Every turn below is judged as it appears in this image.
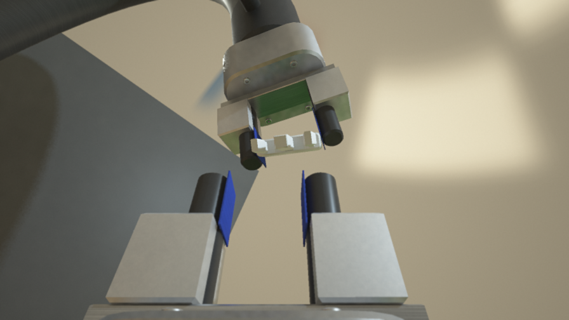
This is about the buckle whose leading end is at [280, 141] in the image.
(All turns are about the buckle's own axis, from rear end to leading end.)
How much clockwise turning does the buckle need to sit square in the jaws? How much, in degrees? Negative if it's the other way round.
-10
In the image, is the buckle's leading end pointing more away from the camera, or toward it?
Toward
